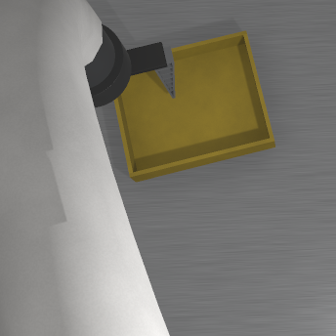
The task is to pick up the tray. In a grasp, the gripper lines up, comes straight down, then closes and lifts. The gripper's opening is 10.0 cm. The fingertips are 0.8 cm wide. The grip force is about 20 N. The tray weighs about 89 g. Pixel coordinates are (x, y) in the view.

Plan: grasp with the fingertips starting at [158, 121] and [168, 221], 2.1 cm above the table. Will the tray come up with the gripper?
Yes
